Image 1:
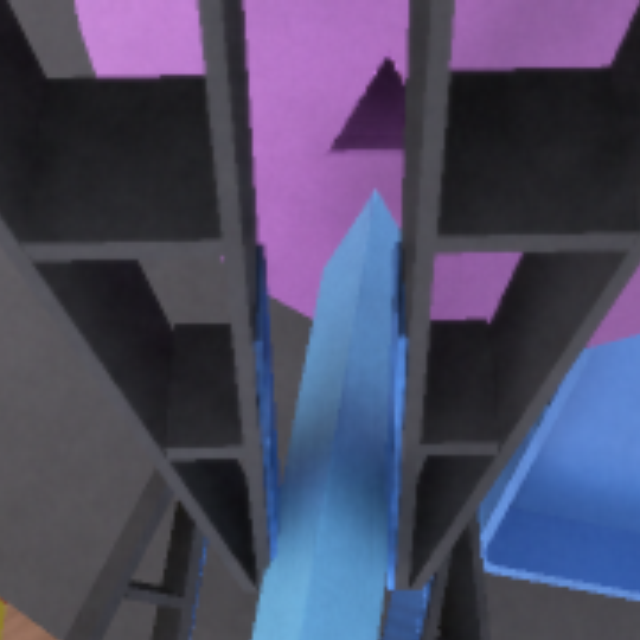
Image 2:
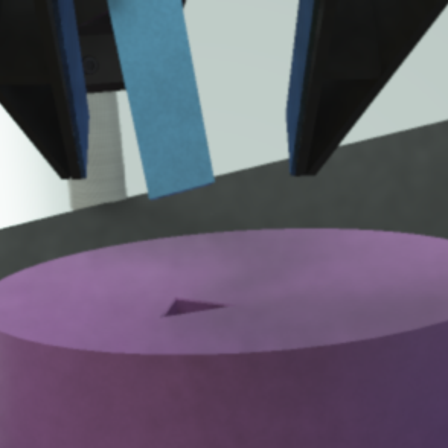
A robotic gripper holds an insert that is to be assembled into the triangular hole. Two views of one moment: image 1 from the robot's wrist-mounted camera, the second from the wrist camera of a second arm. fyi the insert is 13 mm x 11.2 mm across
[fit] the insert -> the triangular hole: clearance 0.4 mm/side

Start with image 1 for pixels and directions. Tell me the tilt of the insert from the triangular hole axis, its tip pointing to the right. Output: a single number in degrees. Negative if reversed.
7
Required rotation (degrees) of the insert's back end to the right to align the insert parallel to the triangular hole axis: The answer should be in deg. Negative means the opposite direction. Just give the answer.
7
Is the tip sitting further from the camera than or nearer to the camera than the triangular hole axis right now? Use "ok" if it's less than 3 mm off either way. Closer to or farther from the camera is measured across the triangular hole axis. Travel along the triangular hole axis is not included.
ok
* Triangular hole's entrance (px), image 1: [385, 120]
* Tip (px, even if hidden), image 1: [375, 243]
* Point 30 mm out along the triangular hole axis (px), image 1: [392, 270]
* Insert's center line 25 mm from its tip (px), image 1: [352, 383]
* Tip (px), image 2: [175, 190]
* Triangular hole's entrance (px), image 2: [190, 306]
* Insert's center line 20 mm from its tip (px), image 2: [153, 79]
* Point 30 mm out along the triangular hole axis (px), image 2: [179, 148]
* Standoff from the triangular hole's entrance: 23 mm
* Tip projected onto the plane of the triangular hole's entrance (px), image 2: [184, 309]
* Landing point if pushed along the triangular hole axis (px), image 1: [370, 133]
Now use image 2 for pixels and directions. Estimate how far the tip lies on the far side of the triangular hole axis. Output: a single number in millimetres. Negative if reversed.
-2
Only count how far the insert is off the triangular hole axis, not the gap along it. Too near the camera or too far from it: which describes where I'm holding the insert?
Too near the camera.
